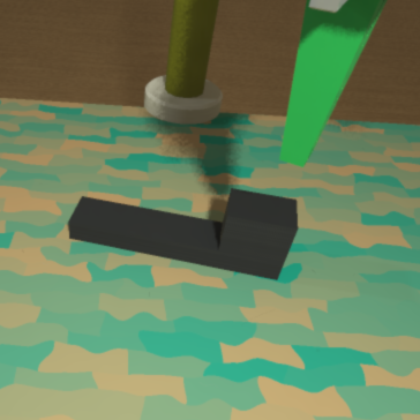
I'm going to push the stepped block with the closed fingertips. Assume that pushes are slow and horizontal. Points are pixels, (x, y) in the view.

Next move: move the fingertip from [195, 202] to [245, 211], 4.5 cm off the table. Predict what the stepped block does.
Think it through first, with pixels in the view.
In the view, it goes mostly right.
The center of mass is at [201, 232]. Projected to the push's height, it's at [207, 204].
The push's line passes through the center of mass.
Pushing right, through the center of mass, slides it with almost no turn.
Answer: It slides along with almost no turn.
